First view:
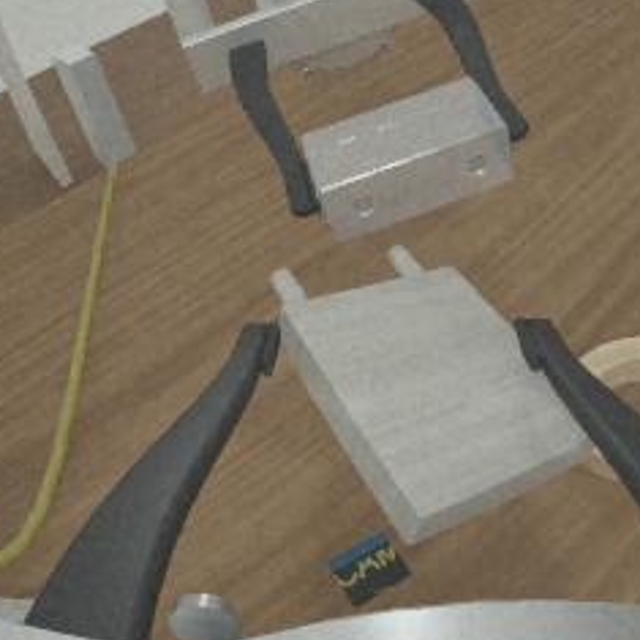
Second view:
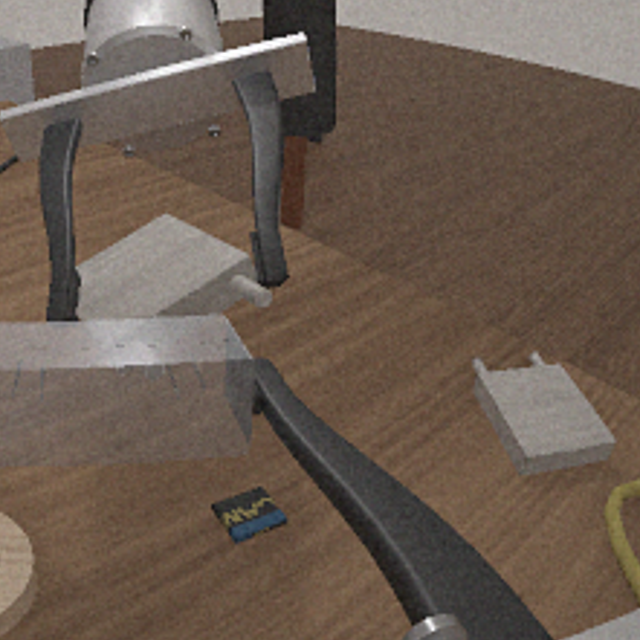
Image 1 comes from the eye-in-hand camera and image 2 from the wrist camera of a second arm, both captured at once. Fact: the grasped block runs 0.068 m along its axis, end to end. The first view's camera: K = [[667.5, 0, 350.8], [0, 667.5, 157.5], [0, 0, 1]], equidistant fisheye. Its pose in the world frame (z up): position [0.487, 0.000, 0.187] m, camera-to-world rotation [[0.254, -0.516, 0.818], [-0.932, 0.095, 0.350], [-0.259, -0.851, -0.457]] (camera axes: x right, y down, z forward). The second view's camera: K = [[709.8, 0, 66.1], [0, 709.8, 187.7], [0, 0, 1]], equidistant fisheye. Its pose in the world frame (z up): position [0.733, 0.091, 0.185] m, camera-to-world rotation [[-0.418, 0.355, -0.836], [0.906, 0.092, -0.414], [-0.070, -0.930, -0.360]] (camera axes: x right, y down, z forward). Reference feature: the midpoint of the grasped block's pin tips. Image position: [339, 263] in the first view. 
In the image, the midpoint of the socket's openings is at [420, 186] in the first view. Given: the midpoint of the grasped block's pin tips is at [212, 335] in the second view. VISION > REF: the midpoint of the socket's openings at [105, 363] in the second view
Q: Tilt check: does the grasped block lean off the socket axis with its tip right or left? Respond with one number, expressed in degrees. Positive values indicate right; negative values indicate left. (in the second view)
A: 14
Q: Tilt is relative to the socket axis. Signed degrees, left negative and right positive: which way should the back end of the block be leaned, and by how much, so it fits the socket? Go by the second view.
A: +14°
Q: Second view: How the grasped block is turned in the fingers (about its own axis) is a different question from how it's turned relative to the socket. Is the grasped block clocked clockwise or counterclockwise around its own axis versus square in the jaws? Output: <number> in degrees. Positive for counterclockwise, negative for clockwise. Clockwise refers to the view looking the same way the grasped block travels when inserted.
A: -10
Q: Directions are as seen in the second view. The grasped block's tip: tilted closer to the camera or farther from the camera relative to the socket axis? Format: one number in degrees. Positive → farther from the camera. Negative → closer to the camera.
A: 6
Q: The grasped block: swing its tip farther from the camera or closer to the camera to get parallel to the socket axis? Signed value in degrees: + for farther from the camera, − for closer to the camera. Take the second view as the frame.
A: -6
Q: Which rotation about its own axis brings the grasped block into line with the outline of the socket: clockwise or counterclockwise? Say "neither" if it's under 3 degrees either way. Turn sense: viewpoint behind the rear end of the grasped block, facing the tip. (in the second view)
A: Counterclockwise
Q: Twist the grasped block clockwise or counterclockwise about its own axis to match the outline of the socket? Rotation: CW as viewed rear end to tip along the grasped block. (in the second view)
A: Counterclockwise
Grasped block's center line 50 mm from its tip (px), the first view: [459, 415]
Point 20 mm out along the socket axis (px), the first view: [446, 240]
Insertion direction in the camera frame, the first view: [-0.22, -0.59, 0.77]
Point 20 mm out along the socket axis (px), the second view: [101, 330]
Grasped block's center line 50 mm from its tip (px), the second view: [135, 276]
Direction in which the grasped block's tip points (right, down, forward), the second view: [0.26, 0.16, -0.95]
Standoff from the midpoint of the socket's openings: 14.8 mm
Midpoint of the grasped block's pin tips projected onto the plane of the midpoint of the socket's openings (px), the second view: [225, 360]
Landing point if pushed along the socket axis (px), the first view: [327, 222]
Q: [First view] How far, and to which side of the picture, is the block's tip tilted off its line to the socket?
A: 15° to the left
